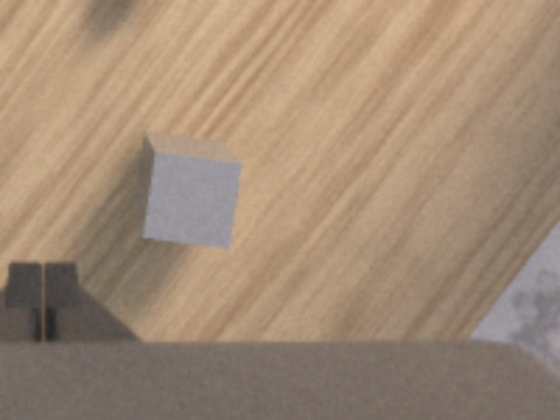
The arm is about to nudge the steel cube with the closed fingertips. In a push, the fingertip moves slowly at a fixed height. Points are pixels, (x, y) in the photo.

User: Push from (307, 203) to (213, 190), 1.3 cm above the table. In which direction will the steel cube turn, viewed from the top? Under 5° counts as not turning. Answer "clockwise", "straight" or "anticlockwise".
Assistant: straight
